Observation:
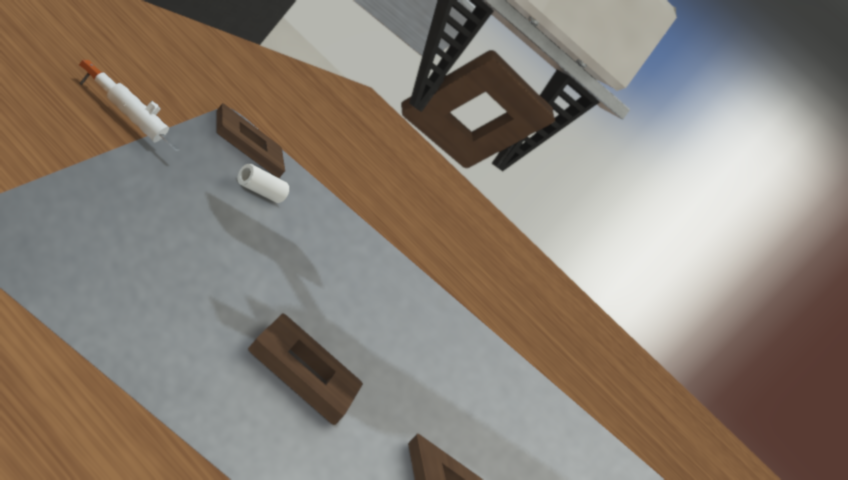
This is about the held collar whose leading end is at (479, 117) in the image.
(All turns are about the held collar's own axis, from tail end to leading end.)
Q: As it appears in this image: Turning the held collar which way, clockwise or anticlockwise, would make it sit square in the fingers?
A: Anticlockwise
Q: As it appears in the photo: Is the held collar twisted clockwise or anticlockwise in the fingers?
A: Clockwise
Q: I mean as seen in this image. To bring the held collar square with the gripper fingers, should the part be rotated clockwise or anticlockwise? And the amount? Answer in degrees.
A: 5° anticlockwise
